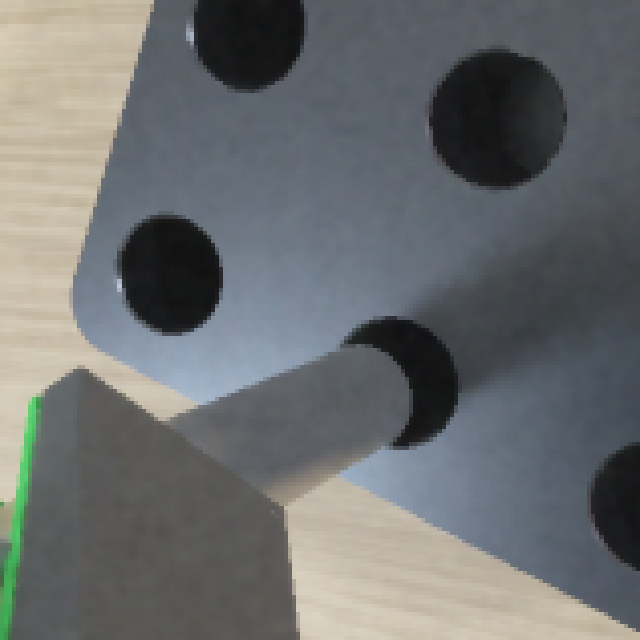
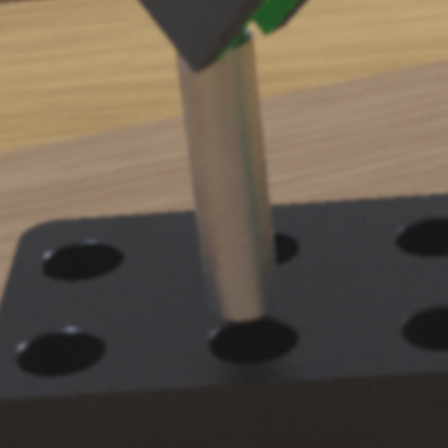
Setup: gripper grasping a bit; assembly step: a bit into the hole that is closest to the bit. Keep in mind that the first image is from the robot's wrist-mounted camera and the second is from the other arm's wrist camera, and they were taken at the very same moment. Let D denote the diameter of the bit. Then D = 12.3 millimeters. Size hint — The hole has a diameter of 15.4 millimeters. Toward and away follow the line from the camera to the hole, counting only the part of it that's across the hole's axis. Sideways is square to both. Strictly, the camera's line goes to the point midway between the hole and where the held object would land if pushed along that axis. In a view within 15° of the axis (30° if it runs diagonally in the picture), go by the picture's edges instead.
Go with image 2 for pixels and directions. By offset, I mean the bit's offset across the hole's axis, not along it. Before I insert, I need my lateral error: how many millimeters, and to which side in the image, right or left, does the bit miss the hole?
0.9 mm, left
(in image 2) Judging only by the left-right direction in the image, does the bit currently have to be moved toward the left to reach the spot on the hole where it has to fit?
No
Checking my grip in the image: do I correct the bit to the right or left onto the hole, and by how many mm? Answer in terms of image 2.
Right, 0.9 mm
